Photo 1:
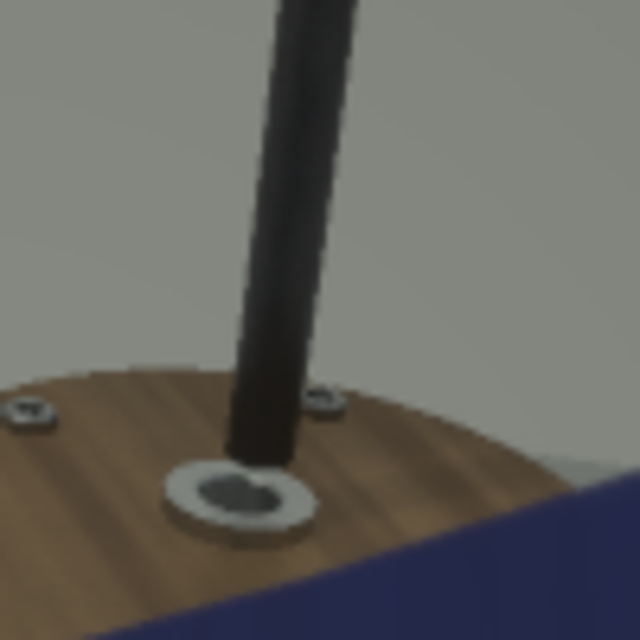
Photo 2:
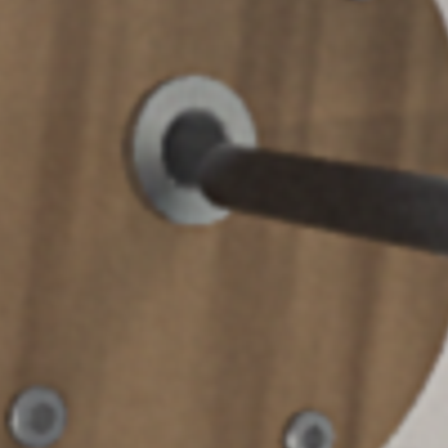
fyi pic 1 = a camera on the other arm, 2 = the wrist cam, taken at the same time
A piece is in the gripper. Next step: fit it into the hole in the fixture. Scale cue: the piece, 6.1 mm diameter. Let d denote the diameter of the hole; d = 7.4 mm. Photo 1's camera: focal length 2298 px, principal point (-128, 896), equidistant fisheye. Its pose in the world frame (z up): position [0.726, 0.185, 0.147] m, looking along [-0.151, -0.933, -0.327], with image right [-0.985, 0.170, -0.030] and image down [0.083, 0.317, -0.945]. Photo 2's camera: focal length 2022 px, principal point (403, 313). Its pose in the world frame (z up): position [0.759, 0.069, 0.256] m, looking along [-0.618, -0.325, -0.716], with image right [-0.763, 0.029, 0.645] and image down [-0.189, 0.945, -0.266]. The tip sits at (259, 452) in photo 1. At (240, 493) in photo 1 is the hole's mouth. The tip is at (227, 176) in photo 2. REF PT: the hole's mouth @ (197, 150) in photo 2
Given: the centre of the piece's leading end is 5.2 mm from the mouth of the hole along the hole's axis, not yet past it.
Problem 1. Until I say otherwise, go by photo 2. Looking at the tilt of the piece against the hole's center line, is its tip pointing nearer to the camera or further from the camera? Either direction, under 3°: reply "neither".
Further
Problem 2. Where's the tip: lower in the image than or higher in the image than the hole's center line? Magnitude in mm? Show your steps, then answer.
Tip at (227, 176), hole at (197, 150)
Gap along the axis ≈ 5.2 mm
Pushed straight in, it lands at (194, 177)
Its miss has a component of 26.5 px toward the bottom of the picture
Scale that way ≈ 10.9 px/mm
Offset = 26.5 / 10.9 = 2.4 mm
Answer: Lower, 2.4 mm
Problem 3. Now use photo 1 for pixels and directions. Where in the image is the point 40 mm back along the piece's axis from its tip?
(315, 24)
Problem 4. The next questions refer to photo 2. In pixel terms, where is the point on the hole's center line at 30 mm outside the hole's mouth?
(407, 144)
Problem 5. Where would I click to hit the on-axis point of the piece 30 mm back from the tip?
(422, 212)
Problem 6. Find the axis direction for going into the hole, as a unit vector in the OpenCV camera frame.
[-0.64, -0.04, 0.76]
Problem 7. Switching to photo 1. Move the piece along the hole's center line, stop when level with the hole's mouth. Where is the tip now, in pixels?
(251, 506)
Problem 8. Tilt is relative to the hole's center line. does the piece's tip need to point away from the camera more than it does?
no
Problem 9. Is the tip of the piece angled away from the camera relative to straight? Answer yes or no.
yes
